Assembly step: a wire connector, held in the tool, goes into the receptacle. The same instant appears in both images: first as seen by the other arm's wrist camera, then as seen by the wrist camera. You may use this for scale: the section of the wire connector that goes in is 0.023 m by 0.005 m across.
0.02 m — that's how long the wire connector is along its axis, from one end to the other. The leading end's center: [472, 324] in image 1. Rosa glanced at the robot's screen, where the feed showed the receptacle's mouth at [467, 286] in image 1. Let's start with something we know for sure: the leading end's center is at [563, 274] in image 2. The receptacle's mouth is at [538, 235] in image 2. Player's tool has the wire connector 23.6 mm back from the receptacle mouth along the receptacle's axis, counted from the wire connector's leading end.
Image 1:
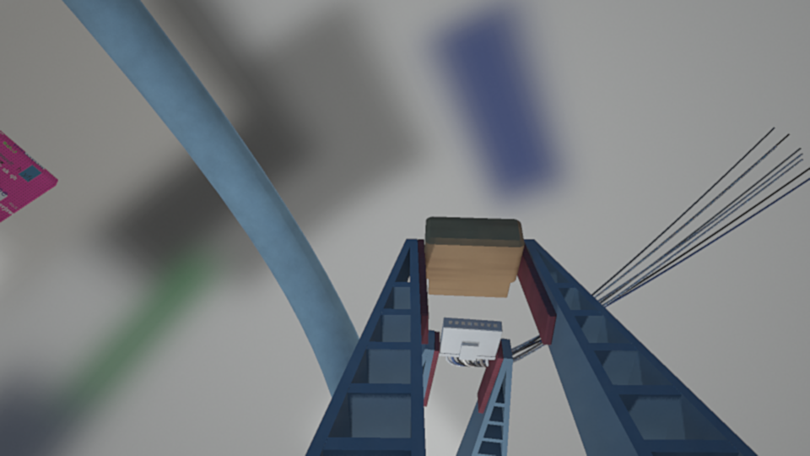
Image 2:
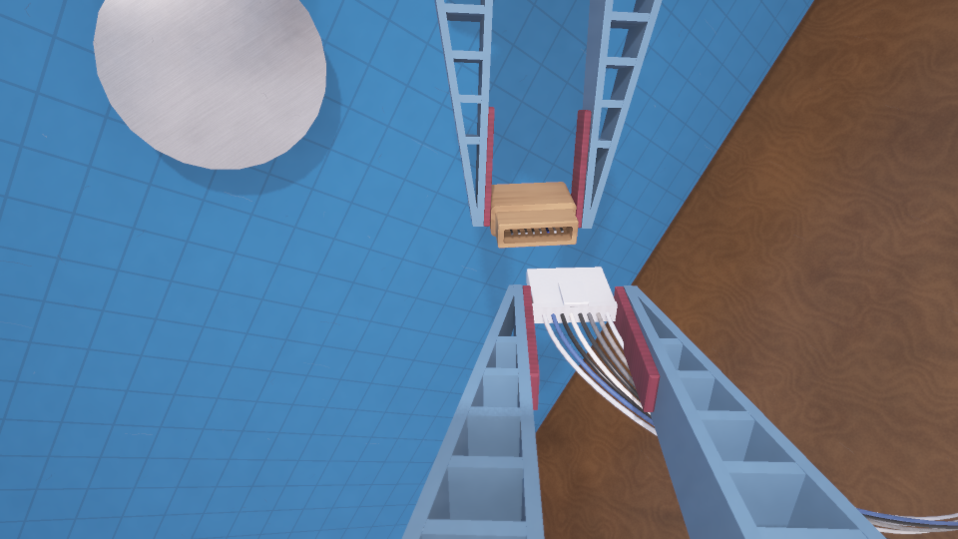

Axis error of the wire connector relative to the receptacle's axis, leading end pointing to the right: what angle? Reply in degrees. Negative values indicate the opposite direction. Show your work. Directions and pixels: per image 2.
Leading end at [563, 274]
20 mm back along its center line: [575, 314]
If it were straight, that would be at [578, 315]
The difference has a component of 2.4 px to the left
At about 3.64 px/mm, that's 2.4 / 3.64 = 0.7 mm
Its tail end leans asin(0.7 / 20) = 2° that way, so its leading end points to the right
Answer: 2
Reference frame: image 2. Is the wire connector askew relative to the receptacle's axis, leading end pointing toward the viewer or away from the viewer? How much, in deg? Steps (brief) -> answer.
Leading end at [563, 274]
20 mm back along its center line: [575, 314]
If it were straight, that would be at [578, 315]
The difference has a component of 2.1 px toward the viewer
At about 2.71 px/mm, that's 2.1 / 2.71 = 0.8 mm
Its tail end leans asin(0.8 / 20) = 2° that way, so its leading end points away from the viewer
Answer: 2 deg away
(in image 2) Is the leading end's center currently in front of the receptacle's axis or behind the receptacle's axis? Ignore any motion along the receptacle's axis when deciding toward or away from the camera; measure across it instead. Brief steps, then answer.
Image 2: leading end at [563, 274], receptacle at [538, 235]
Image 1: leading end at [472, 324], receptacle at [467, 286]
Let g be the gap along the axis, d the offset away from image 2's camera, and s the offset to the right in image 2
s ≈ 3.7 mm
In image 2 it looks 13.9 mm out along the axis: 0.54 g + 0.84 d - 0.02 s = 13.9
In image 1 it looks 14.2 mm out along the axis: 0.62 g - 0.76 d + 0.17 s = 14.2
Solving: g = 23.6 mm, d = 1.4 mm
Answer: behind
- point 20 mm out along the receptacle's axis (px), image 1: [463, 318]
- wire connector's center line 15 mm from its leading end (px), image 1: [468, 345]
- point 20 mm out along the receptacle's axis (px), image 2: [548, 268]
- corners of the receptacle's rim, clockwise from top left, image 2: [503, 229], [573, 226], [571, 240], [503, 243]
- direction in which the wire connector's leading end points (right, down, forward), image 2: [-0.04, -0.55, 0.84]
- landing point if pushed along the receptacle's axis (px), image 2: [549, 234]
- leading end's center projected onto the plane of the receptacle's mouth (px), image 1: [478, 286]
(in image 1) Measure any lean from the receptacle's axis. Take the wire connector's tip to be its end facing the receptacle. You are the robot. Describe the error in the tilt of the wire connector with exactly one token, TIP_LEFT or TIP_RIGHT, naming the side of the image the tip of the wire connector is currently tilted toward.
TIP_RIGHT
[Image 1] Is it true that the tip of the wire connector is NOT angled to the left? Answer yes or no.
yes
